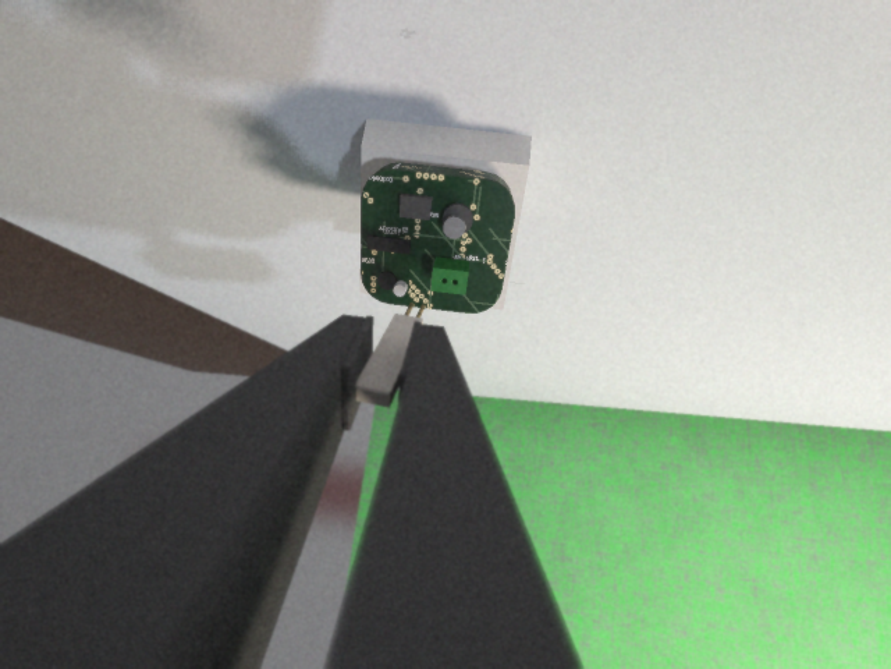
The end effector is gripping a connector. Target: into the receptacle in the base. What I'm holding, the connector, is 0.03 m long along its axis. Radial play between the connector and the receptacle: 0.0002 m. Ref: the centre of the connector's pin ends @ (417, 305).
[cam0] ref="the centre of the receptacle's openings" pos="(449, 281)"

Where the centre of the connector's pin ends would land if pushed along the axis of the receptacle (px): (422, 286)
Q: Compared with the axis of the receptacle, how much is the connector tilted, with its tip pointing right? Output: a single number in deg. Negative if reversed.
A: 6
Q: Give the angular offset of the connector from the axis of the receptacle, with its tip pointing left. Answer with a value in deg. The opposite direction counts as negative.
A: -6
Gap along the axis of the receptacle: 10.9 mm
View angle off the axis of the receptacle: 22°
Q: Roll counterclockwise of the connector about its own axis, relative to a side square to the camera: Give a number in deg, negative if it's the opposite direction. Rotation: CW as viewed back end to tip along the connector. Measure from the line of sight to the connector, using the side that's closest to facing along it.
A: 19
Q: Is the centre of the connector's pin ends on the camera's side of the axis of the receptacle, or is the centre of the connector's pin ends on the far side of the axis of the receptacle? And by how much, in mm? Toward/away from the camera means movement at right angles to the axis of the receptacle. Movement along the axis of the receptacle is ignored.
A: Far side, 2.7 mm
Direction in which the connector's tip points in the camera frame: [0.22, -0.56, 0.80]
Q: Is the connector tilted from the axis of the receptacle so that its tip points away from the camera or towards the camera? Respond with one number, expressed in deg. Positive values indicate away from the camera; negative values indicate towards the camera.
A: -7
